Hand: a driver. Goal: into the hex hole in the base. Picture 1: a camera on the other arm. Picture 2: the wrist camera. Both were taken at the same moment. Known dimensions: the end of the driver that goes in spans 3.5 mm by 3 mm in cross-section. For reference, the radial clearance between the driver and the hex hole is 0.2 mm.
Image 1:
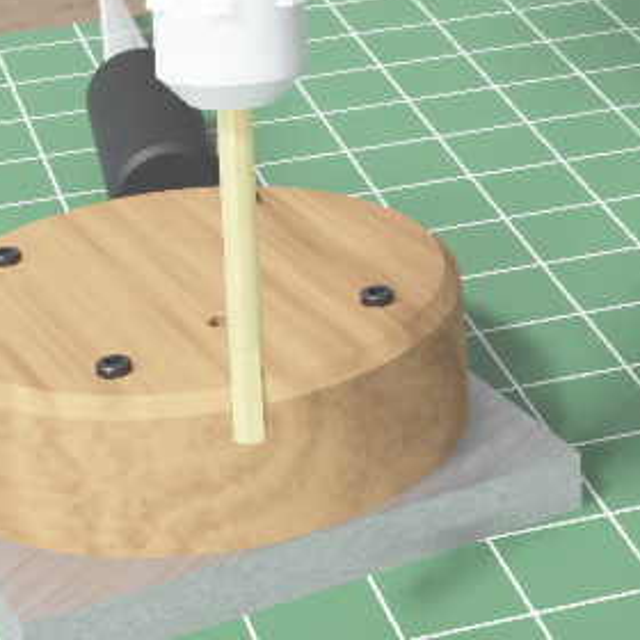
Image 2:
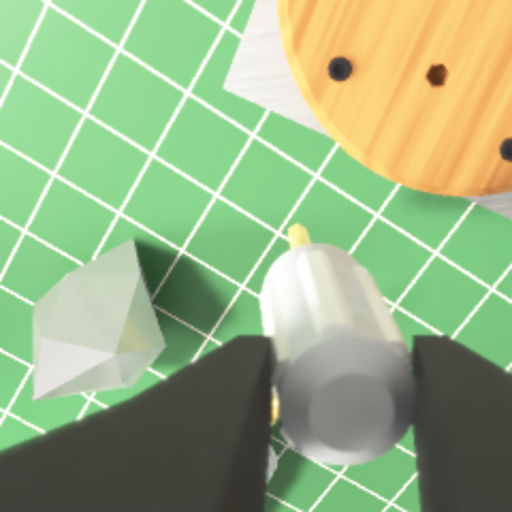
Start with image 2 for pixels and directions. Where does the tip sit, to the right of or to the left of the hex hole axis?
Left

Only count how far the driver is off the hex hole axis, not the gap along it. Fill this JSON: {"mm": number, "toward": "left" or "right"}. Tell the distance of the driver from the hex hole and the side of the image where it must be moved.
{"mm": 23.8, "toward": "right"}

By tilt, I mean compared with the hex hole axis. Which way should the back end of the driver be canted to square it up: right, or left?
It should be canted left.

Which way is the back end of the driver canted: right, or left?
It's canted right.

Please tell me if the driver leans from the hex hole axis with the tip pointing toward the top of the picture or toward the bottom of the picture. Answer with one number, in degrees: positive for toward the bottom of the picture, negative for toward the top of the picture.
3

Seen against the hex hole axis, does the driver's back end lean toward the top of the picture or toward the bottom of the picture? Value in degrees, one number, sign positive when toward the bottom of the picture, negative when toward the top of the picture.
-3

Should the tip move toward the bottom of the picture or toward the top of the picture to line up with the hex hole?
Up

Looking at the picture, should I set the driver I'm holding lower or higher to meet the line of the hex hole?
higher
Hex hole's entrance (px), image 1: [223, 319]
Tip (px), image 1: [251, 440]
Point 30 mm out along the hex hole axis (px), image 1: [200, 65]
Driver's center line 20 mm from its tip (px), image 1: [241, 241]
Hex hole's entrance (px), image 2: [438, 75]
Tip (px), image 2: [297, 232]
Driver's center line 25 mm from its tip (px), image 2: [308, 271]
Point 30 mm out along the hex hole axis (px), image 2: [458, 108]
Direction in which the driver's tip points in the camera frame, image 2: [-0.11, -0.39, 0.91]
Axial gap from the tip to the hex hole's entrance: 2.1 mm
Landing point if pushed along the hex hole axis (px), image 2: [297, 229]
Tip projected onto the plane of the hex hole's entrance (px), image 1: [253, 459]
